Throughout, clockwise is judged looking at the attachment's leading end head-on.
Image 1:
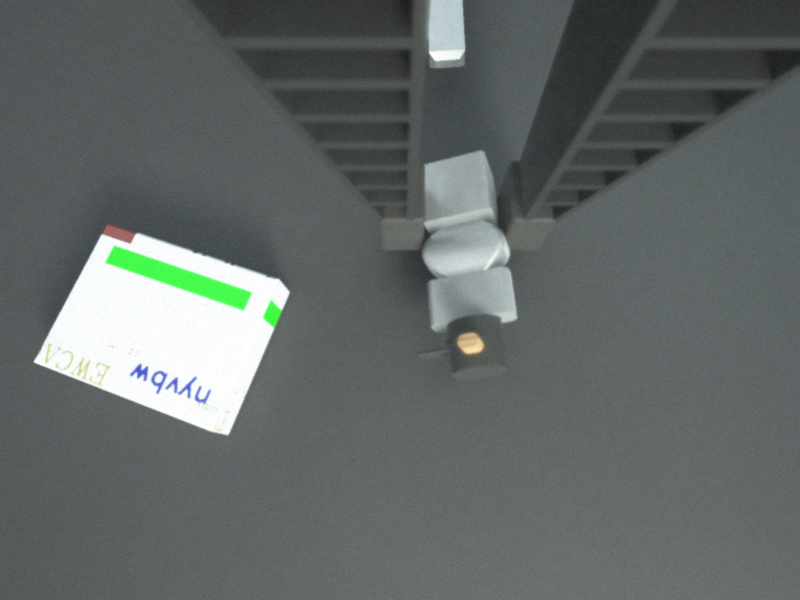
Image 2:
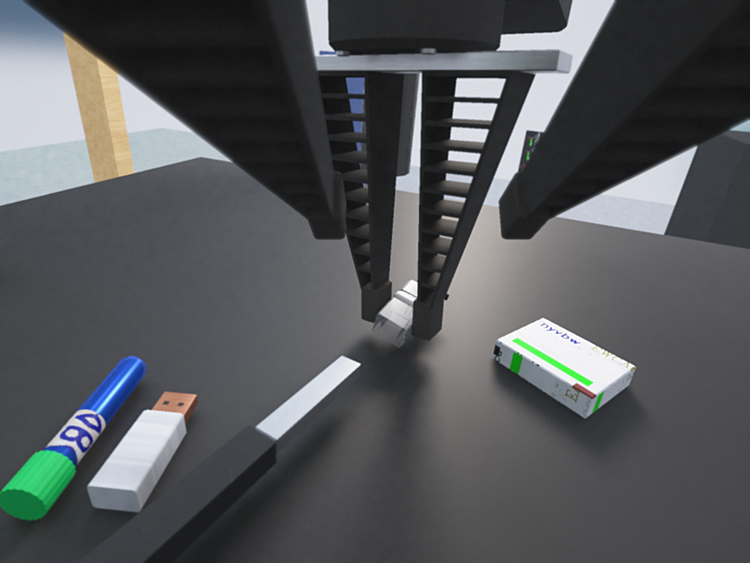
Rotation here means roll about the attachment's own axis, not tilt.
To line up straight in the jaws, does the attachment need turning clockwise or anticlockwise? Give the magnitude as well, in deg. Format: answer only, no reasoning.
19 degrees anticlockwise

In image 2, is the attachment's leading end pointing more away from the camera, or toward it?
Toward

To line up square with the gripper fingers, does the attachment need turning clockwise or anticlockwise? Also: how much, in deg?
19 degrees anticlockwise
